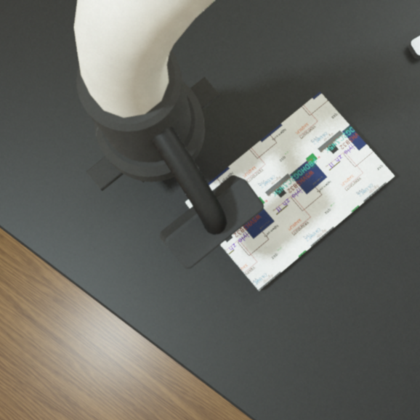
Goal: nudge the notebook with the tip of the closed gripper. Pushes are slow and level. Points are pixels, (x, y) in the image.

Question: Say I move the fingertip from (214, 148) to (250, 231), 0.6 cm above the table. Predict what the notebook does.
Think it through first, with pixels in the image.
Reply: In the image, it goes mostly down.
The center of mass is at (289, 190).
The push's line passes left of the center of mass.
Pushing down, left of the center of mass, turns it counterclockwise.
Answer: It slides, and turns counterclockwise by about 35° (seen from above).
